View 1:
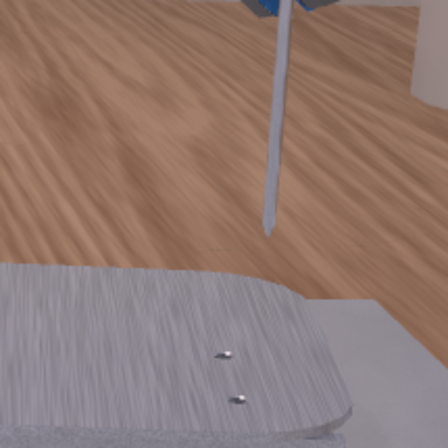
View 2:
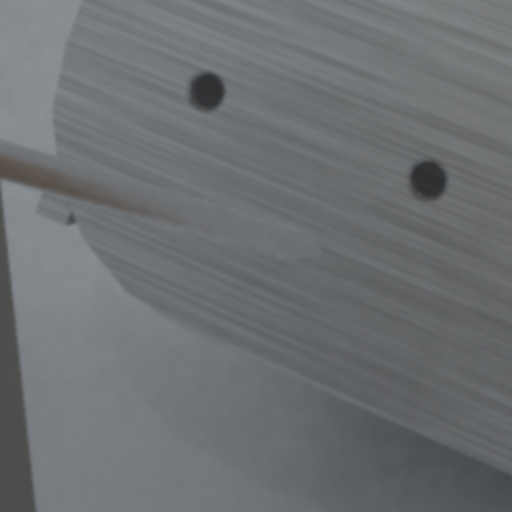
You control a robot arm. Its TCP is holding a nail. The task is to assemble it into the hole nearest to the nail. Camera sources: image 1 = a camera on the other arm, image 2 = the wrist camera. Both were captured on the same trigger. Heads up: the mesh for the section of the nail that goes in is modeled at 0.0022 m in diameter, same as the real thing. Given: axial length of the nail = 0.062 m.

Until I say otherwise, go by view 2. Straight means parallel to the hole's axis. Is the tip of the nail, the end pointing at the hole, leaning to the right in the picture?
Yes
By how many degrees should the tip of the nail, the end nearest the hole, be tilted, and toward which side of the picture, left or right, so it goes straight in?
24° to the left
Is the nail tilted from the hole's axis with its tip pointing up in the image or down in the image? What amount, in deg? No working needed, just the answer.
down, 14°
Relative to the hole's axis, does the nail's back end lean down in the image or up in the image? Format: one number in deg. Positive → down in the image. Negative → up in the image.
-14
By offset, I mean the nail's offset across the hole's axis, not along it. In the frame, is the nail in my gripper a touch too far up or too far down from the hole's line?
down
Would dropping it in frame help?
No
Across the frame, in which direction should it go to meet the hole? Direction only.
right
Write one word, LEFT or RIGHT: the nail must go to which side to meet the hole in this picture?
RIGHT
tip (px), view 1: (267, 236)
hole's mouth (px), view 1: (223, 355)
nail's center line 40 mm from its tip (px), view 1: (284, 33)
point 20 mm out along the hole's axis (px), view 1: (233, 237)
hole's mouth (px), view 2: (427, 179)
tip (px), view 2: (320, 252)
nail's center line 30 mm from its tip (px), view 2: (16, 164)
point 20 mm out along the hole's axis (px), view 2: (386, 196)
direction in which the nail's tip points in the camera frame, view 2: [0.62, 0.34, 0.70]
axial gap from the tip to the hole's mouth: 21.2 mm
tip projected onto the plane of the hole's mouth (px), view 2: (373, 226)
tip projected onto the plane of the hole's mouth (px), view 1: (256, 362)
